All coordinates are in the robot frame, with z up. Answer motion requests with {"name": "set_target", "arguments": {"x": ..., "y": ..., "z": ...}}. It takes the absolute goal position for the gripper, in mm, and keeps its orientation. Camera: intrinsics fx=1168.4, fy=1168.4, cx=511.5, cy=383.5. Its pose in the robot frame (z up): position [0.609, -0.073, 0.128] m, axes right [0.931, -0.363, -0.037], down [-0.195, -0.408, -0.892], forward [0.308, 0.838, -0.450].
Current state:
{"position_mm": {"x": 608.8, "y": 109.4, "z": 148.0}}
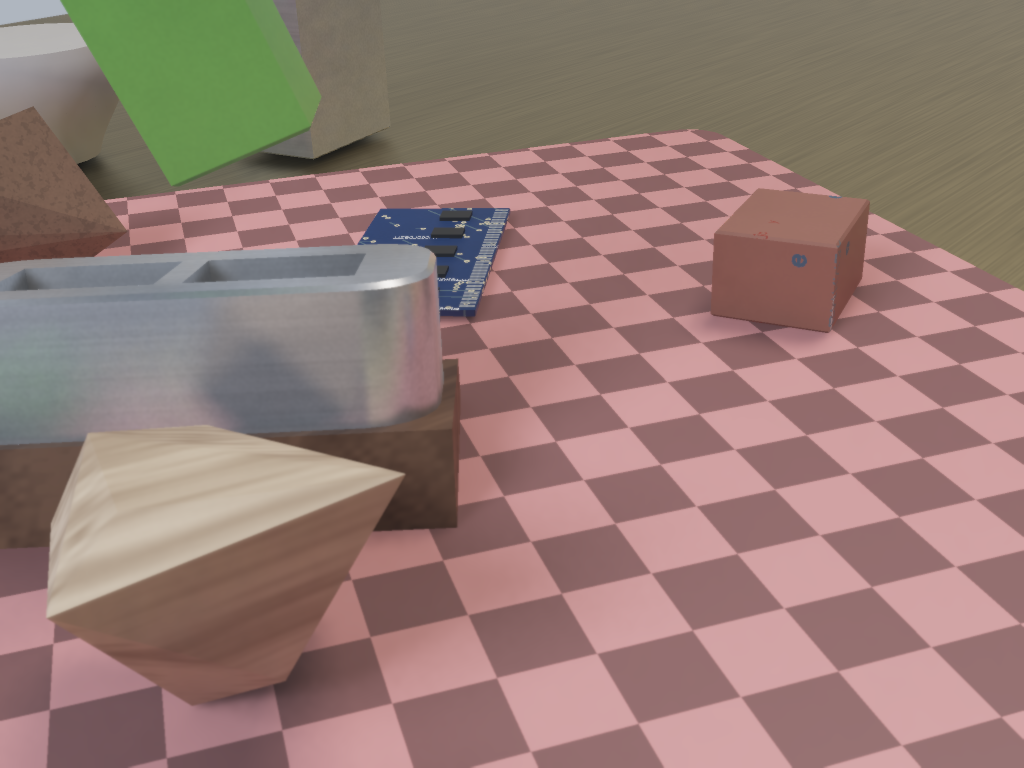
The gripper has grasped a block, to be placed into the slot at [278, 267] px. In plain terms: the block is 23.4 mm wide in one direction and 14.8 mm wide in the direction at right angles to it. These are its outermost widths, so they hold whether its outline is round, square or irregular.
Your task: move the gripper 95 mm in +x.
{"name": "set_target", "arguments": {"x": 703.8, "y": 109.4, "z": 148.0}}
